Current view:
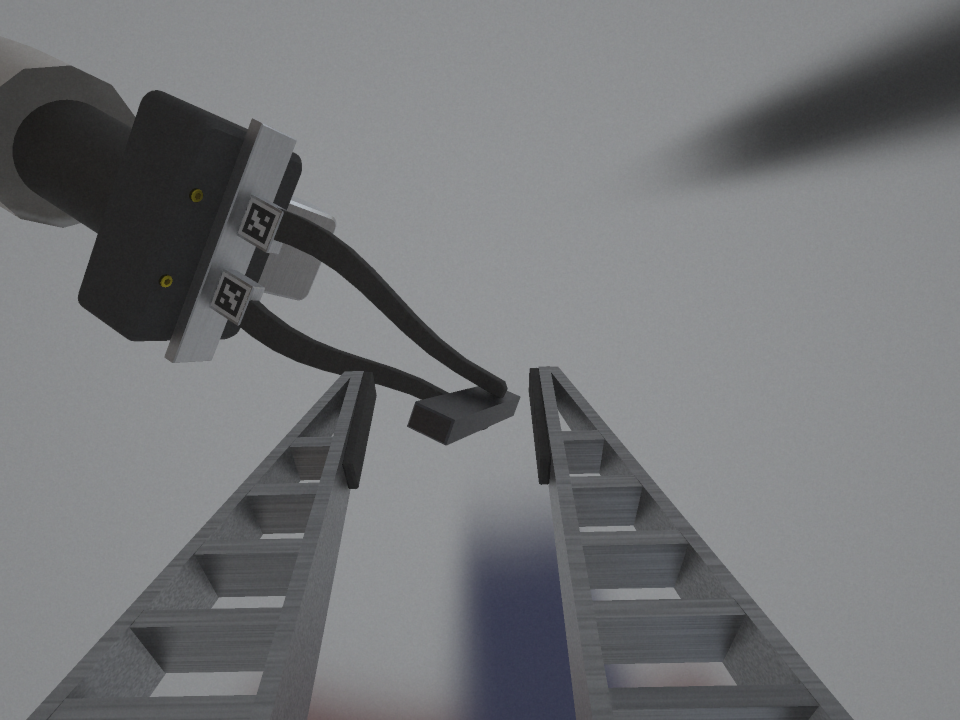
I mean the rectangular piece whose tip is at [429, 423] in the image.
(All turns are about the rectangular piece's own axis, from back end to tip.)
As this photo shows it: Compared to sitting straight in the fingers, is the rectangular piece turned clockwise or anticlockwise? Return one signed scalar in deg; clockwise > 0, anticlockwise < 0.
-7
